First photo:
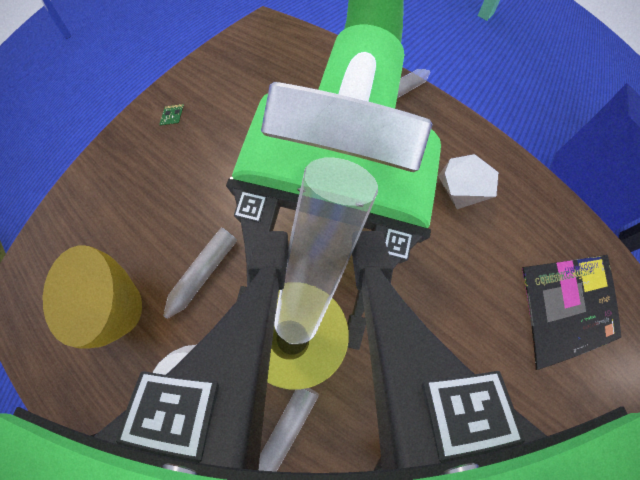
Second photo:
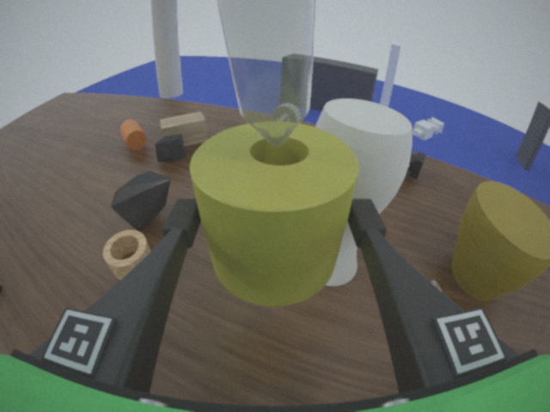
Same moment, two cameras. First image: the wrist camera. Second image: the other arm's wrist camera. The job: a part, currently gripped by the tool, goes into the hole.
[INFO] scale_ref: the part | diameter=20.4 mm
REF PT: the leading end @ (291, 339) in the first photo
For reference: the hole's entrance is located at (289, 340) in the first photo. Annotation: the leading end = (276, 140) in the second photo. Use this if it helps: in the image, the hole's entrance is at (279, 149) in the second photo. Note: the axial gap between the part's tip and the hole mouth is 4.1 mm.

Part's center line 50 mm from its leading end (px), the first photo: (307, 287)
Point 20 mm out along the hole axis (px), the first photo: (287, 340)
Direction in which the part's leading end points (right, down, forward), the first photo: [-0.20, 0.65, 0.74]
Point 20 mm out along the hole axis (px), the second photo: (280, 95)
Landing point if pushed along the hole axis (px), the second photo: (276, 150)
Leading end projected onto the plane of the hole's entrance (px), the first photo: (291, 339)

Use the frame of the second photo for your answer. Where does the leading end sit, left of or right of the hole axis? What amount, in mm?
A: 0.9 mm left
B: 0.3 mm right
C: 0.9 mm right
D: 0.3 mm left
A

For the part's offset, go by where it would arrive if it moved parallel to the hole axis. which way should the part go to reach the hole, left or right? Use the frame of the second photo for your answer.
right

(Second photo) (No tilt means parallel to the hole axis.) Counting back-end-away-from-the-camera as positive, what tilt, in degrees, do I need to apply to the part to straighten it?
26 degrees

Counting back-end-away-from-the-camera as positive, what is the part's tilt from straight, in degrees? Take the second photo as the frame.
-26 degrees

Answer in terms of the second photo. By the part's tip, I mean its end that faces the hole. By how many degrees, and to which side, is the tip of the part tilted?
2° to the right
